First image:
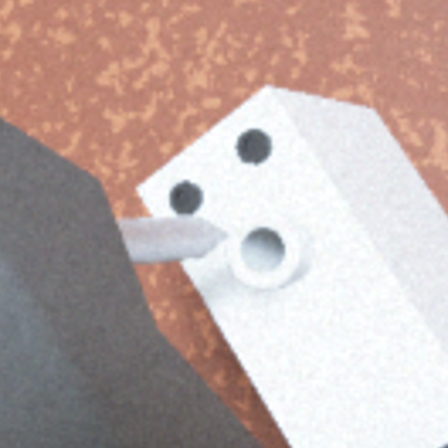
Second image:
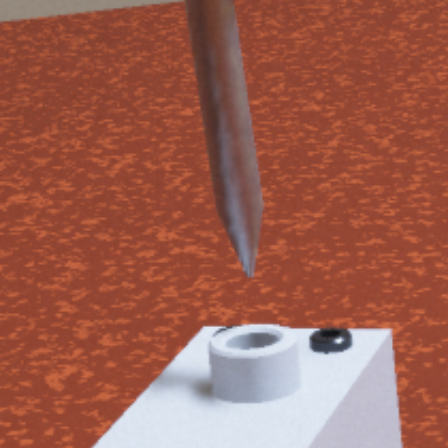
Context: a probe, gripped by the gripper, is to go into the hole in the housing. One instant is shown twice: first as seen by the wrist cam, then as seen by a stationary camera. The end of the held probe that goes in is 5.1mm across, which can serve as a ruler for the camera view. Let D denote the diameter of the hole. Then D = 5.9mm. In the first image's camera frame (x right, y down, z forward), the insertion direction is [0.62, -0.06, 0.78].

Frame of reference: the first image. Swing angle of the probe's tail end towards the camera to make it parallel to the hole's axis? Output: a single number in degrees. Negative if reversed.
2
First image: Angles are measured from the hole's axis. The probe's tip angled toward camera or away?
toward
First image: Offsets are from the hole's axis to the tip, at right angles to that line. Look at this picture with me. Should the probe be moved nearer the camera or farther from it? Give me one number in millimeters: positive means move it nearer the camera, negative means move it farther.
+1.8 mm
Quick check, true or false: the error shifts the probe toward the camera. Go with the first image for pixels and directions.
False
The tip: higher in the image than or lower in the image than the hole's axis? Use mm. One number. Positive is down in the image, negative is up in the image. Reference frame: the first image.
-2.1
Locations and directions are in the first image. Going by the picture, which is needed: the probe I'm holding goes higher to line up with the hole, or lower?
lower
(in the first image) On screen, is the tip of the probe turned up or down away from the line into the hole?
up
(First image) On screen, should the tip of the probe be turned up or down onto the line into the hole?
down
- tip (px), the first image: (226, 234)
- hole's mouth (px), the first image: (260, 250)
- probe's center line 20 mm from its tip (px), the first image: (142, 241)
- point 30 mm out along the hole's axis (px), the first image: (145, 255)
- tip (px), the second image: (250, 276)
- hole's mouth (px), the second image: (251, 338)
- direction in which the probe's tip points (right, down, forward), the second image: [0.15, 0.97, 0.19]
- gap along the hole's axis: 6.1 mm
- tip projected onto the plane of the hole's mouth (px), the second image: (255, 329)
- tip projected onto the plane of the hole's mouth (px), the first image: (246, 234)
